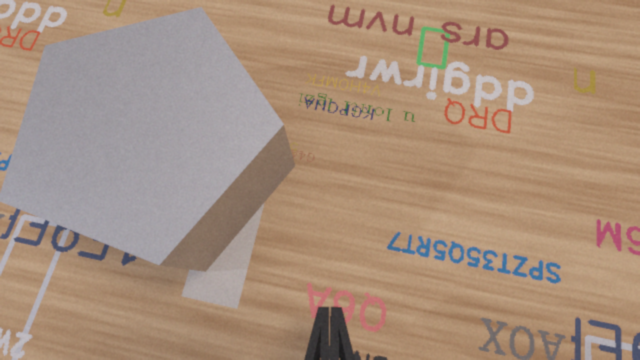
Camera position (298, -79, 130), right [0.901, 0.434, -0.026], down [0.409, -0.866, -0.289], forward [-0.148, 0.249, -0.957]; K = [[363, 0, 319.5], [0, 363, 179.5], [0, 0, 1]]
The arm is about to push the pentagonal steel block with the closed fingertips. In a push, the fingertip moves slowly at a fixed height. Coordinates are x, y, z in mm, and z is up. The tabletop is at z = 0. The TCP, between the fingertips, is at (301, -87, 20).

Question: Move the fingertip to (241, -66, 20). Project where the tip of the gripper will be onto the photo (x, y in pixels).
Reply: (189, 169)

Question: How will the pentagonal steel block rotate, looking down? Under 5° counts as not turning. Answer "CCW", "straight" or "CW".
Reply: straight

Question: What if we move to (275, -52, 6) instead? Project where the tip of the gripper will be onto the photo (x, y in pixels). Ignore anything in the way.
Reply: (303, 187)
